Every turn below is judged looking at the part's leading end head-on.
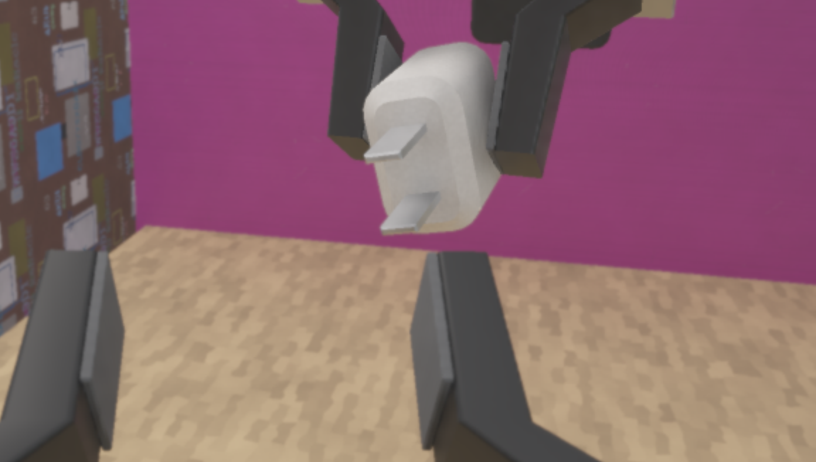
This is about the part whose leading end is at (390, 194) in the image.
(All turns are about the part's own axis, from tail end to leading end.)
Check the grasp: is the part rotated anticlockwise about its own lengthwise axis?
yes
